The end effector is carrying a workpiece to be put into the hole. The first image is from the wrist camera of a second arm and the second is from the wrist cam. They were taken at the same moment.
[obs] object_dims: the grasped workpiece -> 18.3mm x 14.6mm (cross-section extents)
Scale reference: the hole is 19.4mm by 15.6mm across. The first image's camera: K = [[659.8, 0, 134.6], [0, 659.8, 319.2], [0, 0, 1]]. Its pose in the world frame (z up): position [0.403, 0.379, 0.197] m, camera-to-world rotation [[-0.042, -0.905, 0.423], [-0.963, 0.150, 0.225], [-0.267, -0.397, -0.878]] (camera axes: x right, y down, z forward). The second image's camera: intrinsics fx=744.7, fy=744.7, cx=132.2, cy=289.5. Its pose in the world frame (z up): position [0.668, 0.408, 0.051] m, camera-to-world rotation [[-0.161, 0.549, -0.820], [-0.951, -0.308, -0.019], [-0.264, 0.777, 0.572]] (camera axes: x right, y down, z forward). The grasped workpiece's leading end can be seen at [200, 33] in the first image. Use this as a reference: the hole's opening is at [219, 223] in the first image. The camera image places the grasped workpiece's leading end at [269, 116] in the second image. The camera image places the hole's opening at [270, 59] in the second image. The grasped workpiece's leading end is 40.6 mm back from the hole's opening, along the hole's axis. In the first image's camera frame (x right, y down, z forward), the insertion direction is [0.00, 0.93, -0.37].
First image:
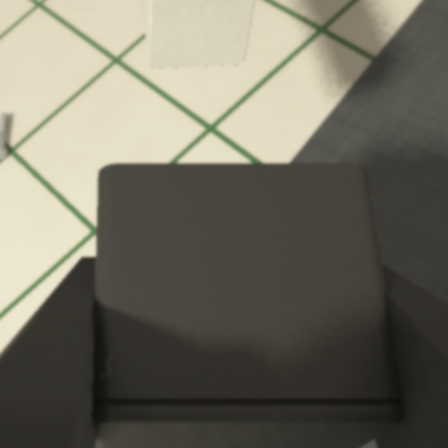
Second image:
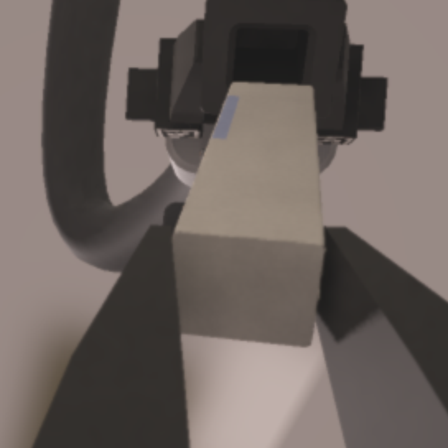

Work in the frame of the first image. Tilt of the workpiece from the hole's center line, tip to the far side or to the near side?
near side

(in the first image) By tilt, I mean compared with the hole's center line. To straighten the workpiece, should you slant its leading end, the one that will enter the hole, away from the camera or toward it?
away

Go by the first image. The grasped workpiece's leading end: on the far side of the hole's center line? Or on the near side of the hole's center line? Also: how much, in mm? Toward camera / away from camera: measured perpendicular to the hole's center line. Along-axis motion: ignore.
far side, 1 mm

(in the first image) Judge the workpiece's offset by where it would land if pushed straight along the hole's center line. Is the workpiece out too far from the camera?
Yes

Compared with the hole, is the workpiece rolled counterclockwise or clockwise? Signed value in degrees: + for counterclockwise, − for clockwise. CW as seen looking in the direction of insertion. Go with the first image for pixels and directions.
0.6

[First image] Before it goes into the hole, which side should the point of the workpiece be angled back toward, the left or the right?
It should be angled back toward the left.
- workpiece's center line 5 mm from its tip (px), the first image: [196, 16]
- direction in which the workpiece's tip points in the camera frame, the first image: [0.08, 0.85, -0.52]
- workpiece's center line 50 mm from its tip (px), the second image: [258, 187]
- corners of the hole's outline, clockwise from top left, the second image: [236, 30], [309, 32], [302, 88], [232, 86]
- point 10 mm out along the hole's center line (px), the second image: [271, 73]
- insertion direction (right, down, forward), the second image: [0.12, -0.60, 0.79]
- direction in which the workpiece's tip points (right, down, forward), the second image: [0.20, -0.45, 0.87]
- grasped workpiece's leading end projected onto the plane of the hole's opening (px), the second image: [265, 54]
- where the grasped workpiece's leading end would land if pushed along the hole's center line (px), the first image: [209, 228]

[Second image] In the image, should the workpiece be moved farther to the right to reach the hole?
Yes

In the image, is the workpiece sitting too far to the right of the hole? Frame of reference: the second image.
No
